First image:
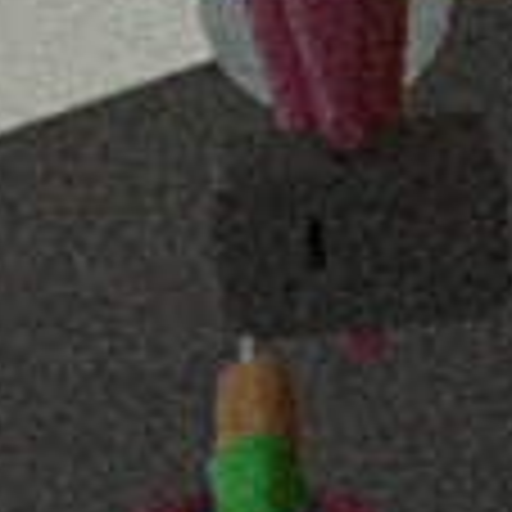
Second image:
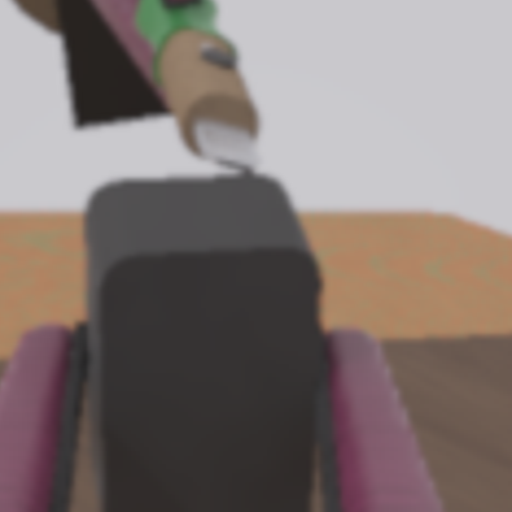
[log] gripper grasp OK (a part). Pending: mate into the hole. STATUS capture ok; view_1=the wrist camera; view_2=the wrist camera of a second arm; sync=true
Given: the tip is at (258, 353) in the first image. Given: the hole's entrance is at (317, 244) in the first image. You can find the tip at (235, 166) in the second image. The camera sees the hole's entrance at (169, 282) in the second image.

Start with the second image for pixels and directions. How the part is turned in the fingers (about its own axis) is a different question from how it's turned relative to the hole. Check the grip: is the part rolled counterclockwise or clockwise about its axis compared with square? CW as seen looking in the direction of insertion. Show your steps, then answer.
Across its tip, its midline runs from (216, 161) to (253, 171)
Square in the fingers, that would run from (215, 168) to (254, 163)
So it's rolled about 25° counterclockwise
=> Counterclockwise

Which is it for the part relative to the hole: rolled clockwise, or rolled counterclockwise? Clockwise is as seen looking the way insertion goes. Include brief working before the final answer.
Across its tip, its midline runs from (216, 161) to (253, 171)
Matched to the hole, that would run from (215, 166) to (254, 165)
So it's rolled about 19° counterclockwise
=> Counterclockwise

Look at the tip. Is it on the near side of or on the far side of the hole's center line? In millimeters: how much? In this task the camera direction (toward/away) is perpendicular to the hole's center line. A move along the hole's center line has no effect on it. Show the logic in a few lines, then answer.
The second image: tip at (235, 166), hole at (169, 282)
The first image: tip at (258, 353), hole at (317, 244)
Let g be the gap along the axis, d the offset away from the second image's camera, and s the offset to the right in the second image
s ≈ 9.1 mm
In the second image it looks 9.1 mm out along the axis: 0.46 g - 0.89 d + 0.05 s = 9.1
In the first image it looks -6.7 mm across the axis (right is positive): 0.97 d - 0.25 s = -6.7
Solving: g = 10.0 mm, d = -4.6 mm
=> Near side, 4.6 mm
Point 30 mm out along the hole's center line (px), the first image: (325, 360)
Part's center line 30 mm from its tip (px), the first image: (258, 488)
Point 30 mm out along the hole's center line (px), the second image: (135, 156)
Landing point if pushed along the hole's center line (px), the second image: (251, 209)
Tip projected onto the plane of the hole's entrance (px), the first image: (259, 315)
